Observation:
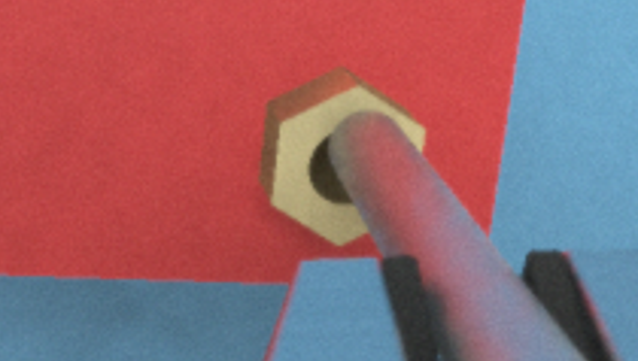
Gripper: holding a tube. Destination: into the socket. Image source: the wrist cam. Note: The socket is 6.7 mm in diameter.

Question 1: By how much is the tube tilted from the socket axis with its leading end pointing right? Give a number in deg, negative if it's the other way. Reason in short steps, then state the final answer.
Leading end at (367, 147)
30 mm back along its center line: (445, 265)
If it were straight, that would be at (480, 294)
The difference has a component of 36.6 px left
At about 15.46 px/mm, that's 36.6 / 15.46 = 2.4 mm
Its back end leans asin(2.4 / 30) = 5° that way, so its leading end points right
=> 5

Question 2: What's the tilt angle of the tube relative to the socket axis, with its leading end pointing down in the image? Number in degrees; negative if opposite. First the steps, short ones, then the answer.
Leading end at (367, 147)
30 mm back along its center line: (445, 265)
If it were straight, that would be at (480, 294)
The difference has a component of 30.0 px up in the image
At about 14.69 px/mm, that's 30.0 / 14.69 = 2.0 mm
Its back end leans asin(2.0 / 30) = 4° that way, so its leading end points down in the image
=> 4

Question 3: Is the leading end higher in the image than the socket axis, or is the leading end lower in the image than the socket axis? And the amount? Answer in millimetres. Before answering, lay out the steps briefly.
Leading end at (367, 147), socket at (348, 167)
Gap along the axis ≈ 1.5 mm
Pushed straight in, it lands at (362, 142)
Its miss has a component of 24.6 px up in the image
Scale that way ≈ 11.46 px/mm
Offset = 24.6 / 11.46 = 2.1 mm
=> higher, 2.1 mm
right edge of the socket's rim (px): (387, 165)
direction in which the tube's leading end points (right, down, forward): [-0.03, -0.23, 0.97]
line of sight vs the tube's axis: 17°
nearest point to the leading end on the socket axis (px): (352, 173)
